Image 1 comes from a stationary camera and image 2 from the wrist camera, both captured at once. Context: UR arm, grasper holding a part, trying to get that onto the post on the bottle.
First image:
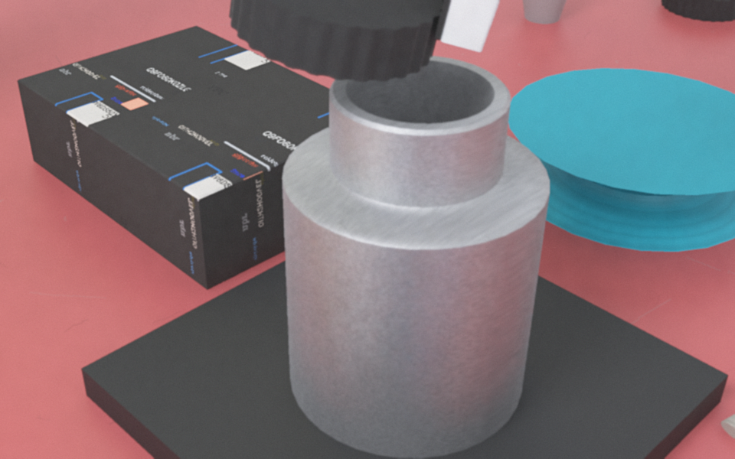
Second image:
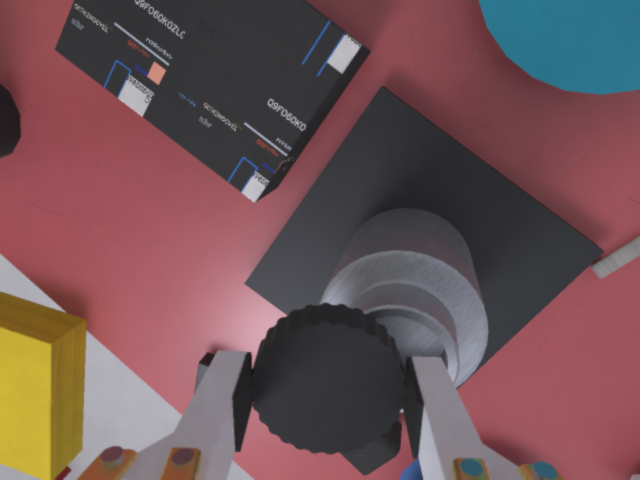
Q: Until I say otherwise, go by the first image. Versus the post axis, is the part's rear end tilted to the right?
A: yes
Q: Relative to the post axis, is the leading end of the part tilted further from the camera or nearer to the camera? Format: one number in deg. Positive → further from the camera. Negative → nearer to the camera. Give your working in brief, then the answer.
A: If it were straight, the part would be seen about 68° from end-on
It's seen about 66° from end-on
Its rear end leans 68 - 66 = 2° nearer to the camera, so its leading end points further from the camera
Answer: +2
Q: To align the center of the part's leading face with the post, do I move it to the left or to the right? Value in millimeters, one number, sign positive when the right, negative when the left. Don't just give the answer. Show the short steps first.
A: Leading end at (332, 30), post at (419, 89)
Gap along the axis ≈ 11.7 mm
Pushed straight on, it lands at (332, 77)
Its miss has a component of 87.4 px to the left
Scale that way ≈ 4.26 px/mm
Offset = 87.4 / 4.26 = 20.5 mm
Answer: +20.5
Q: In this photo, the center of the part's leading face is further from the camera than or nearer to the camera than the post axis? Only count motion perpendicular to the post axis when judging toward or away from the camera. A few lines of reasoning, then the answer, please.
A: The first image: leading end at (332, 30), post at (419, 89)
The second image: leading end at (328, 368), post at (395, 362)
Let g be the gap along the axis, d the offset away from the first image's camera, and s the offset to the right in the first image
s ≈ -20.5 mm
In the first image it looks 12.5 mm out along the axis: 0.91 g + 0.42 d + 0.02 s = 12.5
In the second image it looks 5.4 mm out along the axis: 0.54 g - 0.82 d - 0.18 s = 5.4
Solving: g = 11.6 mm, d = 5.6 mm
Answer: further
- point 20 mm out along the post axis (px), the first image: (424, 6)
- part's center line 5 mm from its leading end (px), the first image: (336, 10)
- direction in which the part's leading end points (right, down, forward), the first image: [-0.19, 0.79, 0.58]
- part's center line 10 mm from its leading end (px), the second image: (327, 387)
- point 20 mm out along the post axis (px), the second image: (391, 398)
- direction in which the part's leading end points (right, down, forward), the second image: [0.03, -0.32, 0.95]
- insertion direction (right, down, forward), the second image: [0.22, -0.31, 0.93]
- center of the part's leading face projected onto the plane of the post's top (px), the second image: (335, 349)
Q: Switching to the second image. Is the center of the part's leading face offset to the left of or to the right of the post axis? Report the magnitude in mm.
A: left, 21.2 mm
